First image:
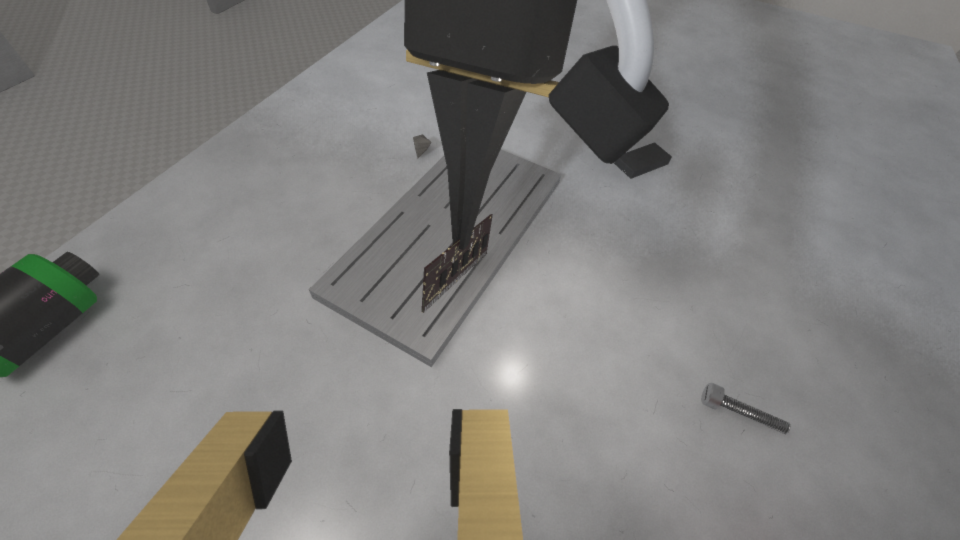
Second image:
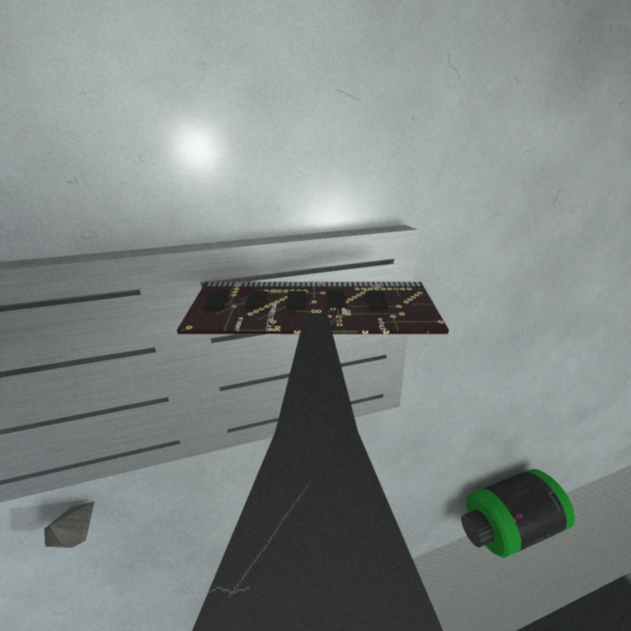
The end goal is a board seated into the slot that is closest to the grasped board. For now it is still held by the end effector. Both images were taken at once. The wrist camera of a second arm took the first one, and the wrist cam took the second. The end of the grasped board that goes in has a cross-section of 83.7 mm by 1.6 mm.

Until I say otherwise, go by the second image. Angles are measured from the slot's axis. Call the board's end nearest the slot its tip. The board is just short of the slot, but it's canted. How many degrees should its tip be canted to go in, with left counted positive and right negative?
+16.9°
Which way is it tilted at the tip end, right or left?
right
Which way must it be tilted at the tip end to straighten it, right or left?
left
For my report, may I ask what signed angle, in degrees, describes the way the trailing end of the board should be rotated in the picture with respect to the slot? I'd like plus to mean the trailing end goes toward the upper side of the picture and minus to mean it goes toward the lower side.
+6.2°
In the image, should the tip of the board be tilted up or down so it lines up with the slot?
down
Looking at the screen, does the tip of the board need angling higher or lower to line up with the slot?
Lower
